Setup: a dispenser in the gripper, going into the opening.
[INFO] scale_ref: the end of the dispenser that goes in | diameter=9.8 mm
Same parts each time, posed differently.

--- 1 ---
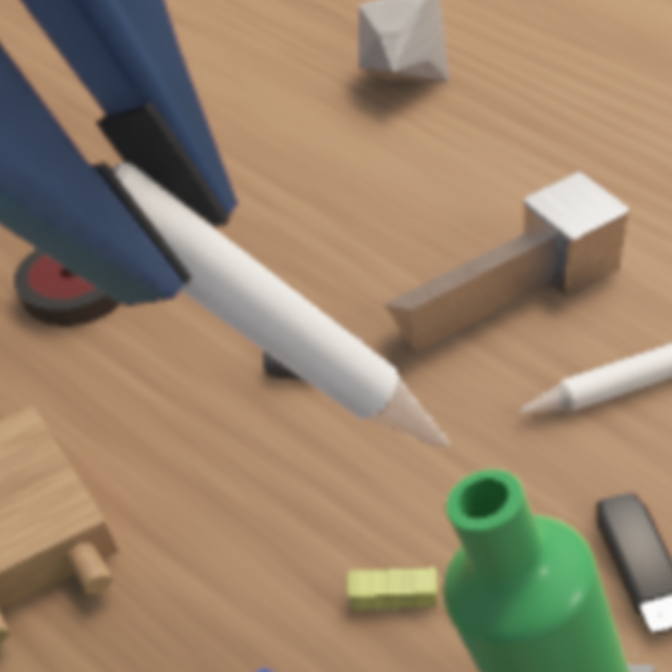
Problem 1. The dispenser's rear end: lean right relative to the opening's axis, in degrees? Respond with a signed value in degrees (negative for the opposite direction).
-25.2

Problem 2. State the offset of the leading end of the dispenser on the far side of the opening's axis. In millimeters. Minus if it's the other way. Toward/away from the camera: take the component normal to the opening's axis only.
-2.3

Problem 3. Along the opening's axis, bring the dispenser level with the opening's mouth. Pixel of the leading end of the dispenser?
(474, 510)

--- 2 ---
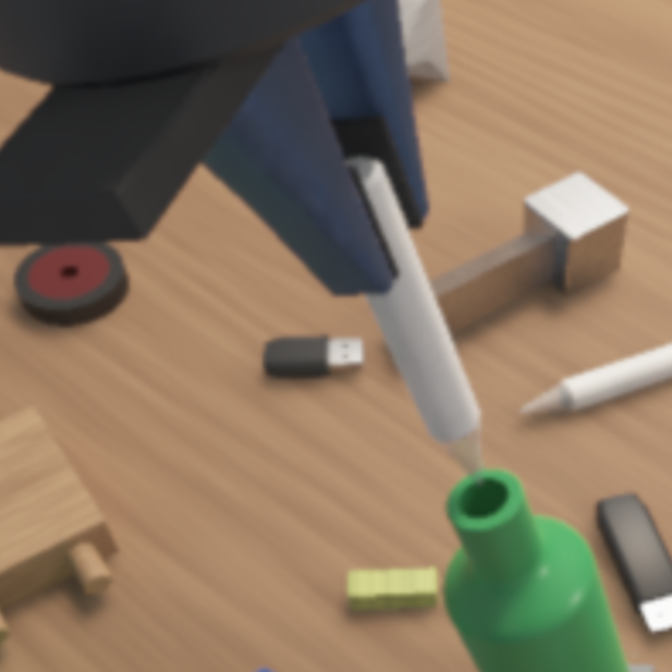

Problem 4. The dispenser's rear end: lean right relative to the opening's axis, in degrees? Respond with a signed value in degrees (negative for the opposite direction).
-0.3

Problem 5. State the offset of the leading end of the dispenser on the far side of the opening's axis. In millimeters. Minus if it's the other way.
4.8

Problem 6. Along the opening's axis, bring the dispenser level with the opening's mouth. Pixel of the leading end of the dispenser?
(479, 482)

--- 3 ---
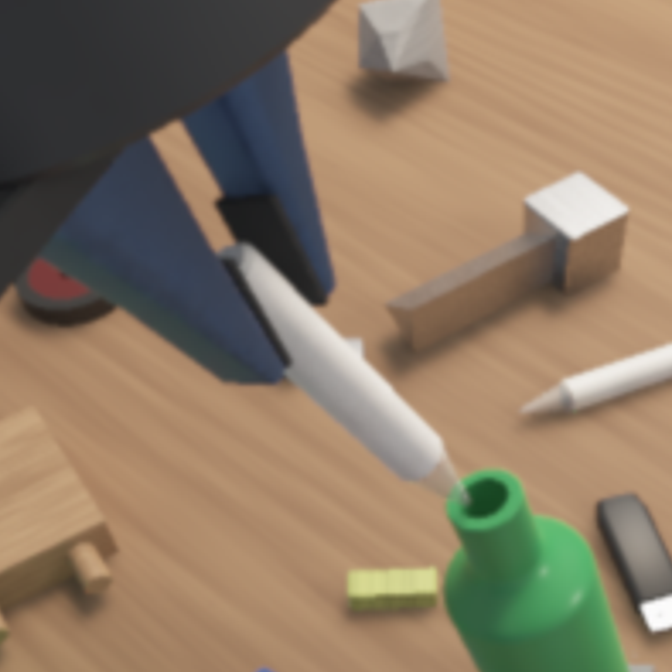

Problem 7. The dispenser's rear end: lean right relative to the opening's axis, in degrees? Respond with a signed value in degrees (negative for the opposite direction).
-14.9

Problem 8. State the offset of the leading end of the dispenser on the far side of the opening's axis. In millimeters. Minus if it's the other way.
-1.4

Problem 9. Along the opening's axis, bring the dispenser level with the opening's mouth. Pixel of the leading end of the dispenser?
(468, 510)

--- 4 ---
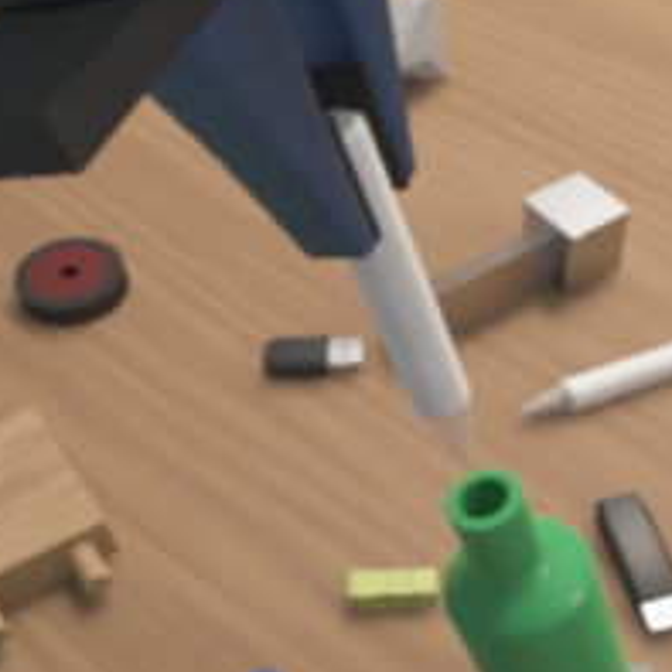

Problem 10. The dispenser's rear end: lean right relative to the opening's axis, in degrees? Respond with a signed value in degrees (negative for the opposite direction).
0.0

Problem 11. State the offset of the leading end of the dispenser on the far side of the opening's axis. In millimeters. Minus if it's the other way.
0.0

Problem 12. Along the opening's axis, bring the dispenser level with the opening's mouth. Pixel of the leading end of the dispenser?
(483, 498)

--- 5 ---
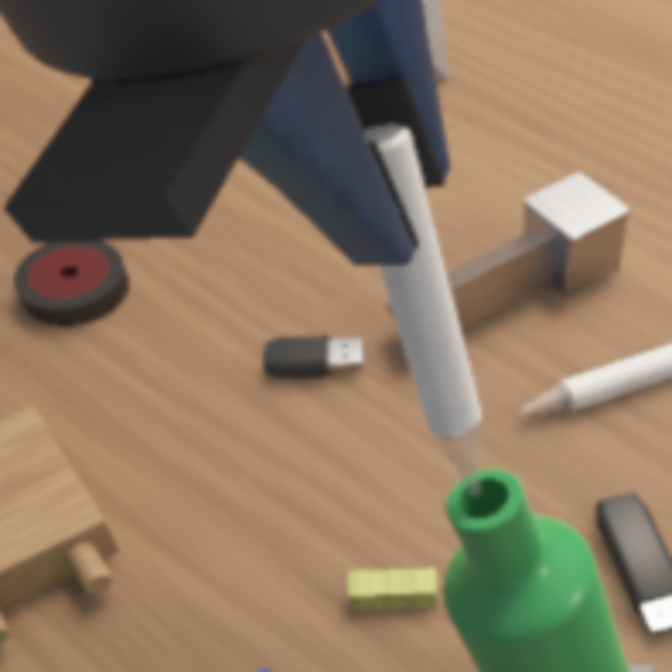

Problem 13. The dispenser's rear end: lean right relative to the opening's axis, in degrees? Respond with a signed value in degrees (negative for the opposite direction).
6.2

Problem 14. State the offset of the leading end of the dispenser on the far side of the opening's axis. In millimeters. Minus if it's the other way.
0.9

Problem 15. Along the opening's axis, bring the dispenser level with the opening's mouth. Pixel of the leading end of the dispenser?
(476, 497)
